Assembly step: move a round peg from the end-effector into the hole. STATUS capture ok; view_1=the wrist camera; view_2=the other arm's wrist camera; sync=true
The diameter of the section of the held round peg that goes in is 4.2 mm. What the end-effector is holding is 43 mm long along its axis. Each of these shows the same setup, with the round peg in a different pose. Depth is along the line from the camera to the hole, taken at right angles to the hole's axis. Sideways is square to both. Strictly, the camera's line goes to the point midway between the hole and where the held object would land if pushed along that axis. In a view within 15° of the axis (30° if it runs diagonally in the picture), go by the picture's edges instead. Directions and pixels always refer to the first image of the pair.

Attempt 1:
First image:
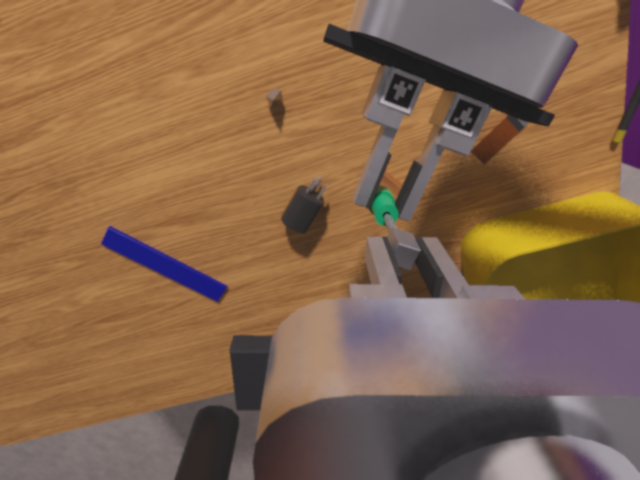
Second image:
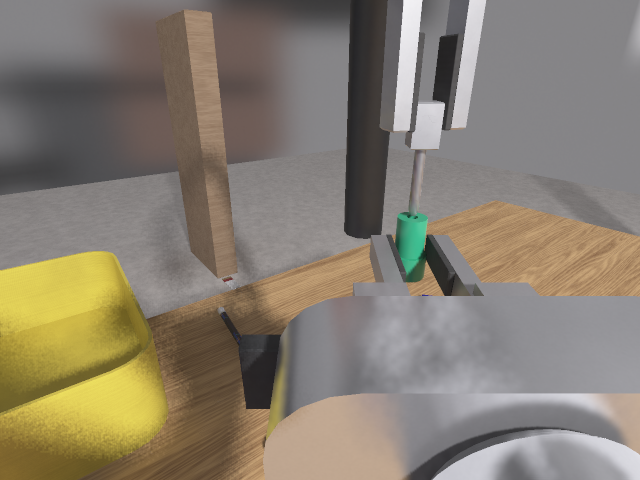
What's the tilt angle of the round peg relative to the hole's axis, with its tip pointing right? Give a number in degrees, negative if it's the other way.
0
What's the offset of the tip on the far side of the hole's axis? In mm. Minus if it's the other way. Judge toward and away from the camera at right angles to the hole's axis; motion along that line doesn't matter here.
0.0
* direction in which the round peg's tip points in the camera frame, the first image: [0.00, -0.45, 0.89]

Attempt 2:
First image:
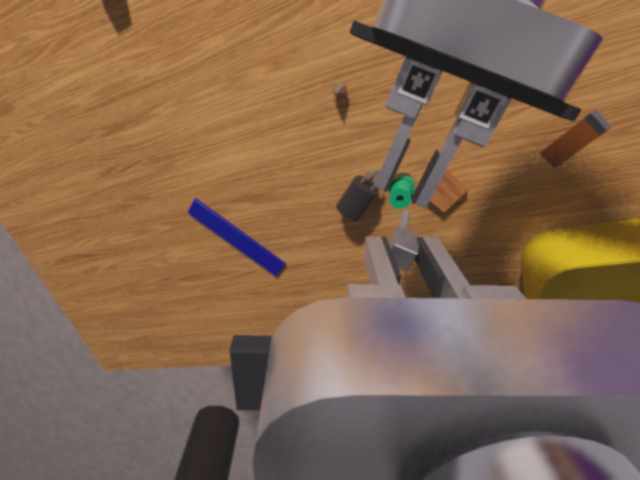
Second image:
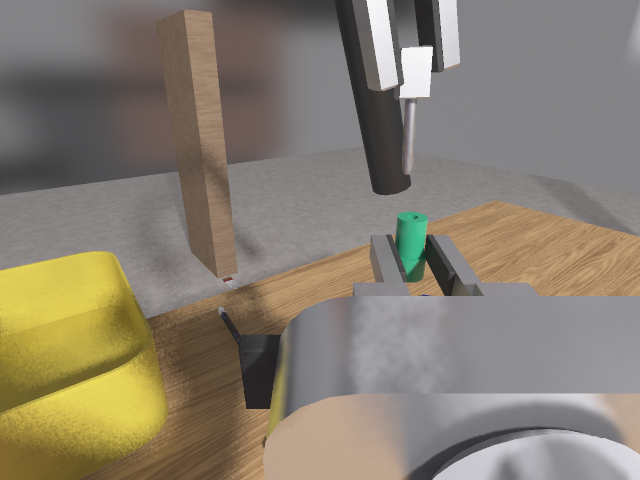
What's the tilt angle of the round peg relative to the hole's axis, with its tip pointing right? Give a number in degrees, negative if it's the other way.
-1
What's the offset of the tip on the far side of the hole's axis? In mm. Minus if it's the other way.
+0.4
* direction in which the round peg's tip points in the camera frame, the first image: [0.24, -0.50, 0.83]

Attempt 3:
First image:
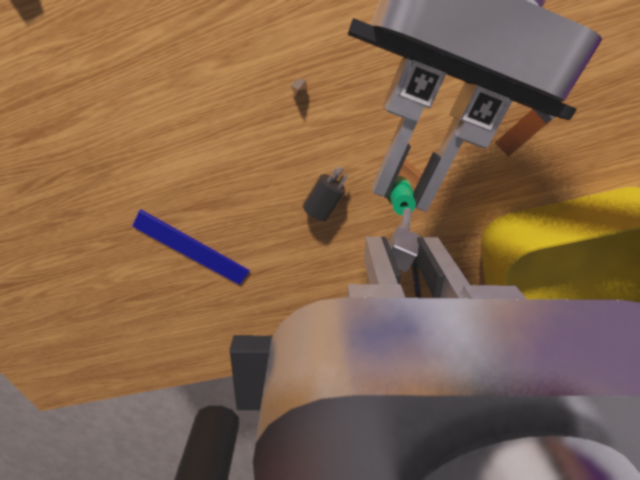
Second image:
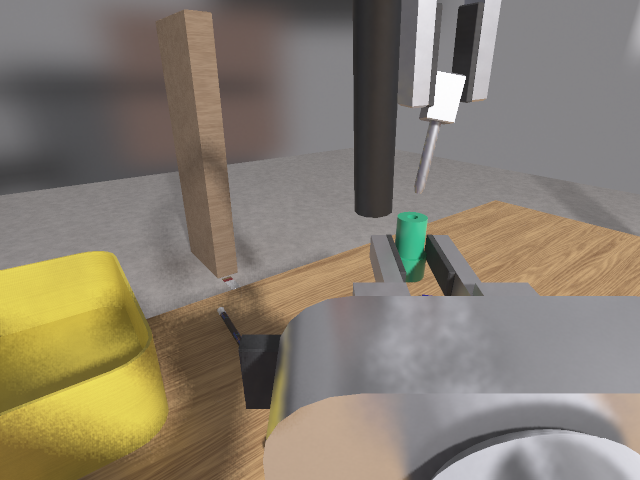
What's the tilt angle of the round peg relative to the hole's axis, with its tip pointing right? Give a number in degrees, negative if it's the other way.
+13
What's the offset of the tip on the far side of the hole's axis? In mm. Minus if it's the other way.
-1.7
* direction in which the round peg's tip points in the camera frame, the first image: [0.26, -0.54, 0.80]
